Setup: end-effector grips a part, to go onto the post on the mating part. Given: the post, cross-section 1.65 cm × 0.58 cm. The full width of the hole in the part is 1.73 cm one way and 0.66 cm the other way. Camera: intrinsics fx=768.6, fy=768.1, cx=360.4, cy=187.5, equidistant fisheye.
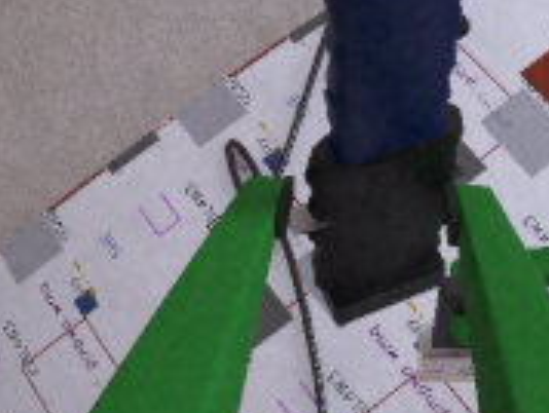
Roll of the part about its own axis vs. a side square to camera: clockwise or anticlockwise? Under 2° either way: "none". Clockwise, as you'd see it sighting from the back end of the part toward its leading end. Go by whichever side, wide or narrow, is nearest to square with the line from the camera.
Anticlockwise
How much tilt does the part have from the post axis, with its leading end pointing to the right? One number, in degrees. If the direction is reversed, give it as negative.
-2
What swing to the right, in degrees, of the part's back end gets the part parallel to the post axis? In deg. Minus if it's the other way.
-2
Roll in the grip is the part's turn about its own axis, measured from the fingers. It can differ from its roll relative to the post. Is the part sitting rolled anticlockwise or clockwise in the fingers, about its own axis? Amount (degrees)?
Anticlockwise, 26°
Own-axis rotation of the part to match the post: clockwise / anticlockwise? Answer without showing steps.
Clockwise
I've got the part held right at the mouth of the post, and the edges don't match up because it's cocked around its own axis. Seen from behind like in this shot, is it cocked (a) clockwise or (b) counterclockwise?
b
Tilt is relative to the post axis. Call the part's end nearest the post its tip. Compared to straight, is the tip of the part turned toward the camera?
Yes
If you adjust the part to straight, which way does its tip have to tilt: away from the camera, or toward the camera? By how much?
Away from the camera, 7 degrees
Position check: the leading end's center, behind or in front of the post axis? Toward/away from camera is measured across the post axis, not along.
In front
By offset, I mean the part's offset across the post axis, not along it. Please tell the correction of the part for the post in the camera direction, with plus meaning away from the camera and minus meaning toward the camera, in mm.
+9.6 mm
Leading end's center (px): [377, 278]
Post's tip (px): [473, 284]
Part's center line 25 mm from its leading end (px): [381, 221]
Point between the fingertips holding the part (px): [368, 189]
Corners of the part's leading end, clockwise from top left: [311, 271], [414, 232], [443, 285], [337, 328]
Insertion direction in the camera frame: [0.04, 0.44, 0.90]
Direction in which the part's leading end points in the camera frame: [-0.01, 0.55, 0.84]
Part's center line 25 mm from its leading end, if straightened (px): [373, 235]
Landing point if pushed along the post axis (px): [379, 310]
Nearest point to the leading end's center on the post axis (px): [483, 249]
